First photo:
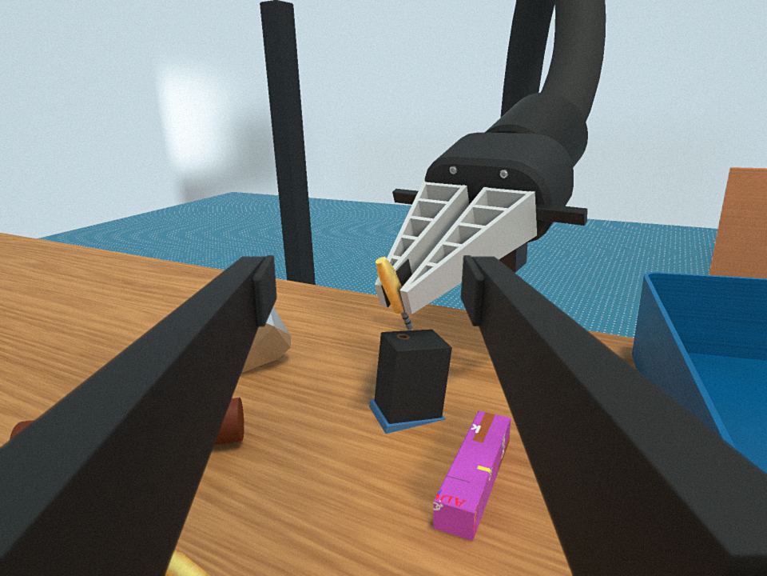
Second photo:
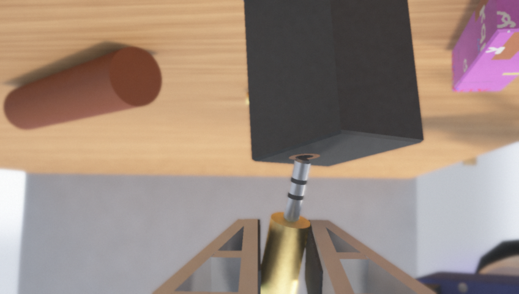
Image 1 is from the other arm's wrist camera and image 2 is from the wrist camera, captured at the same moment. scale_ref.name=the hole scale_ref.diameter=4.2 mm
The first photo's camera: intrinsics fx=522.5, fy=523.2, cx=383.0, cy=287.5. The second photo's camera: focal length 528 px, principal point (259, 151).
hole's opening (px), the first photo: (403, 336)
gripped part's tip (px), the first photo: (410, 328)
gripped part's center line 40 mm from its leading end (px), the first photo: (384, 267)
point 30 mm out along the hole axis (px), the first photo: (409, 282)
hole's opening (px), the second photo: (304, 156)
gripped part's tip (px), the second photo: (303, 159)
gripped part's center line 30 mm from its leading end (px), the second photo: (276, 285)
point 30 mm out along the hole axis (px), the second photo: (313, 292)
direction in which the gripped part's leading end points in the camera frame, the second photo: [0.18, -0.95, -0.25]
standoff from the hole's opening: 2.1 mm
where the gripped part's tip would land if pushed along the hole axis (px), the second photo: (302, 149)
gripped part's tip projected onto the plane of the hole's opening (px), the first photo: (410, 332)
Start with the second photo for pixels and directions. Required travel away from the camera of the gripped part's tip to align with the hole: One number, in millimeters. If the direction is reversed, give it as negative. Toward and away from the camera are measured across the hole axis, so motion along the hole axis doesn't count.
+8.3
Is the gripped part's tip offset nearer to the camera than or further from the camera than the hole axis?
nearer
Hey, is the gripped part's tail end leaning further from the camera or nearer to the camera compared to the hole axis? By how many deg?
further, 25.3°
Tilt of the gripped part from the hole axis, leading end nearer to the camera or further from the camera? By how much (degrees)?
nearer, 25.3°
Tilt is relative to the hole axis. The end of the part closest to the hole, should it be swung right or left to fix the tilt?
It should be swung left.
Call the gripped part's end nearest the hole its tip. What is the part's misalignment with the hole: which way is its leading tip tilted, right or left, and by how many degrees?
Right, 15.3 degrees
